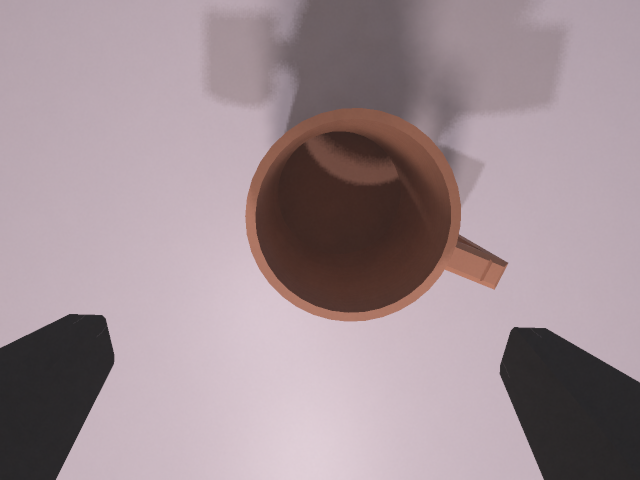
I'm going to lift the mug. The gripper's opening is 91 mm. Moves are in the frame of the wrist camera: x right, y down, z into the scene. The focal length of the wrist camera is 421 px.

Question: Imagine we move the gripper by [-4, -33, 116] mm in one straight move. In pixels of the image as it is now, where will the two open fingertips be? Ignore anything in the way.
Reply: [216, 218] and [396, 224]

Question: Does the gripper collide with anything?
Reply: Yes
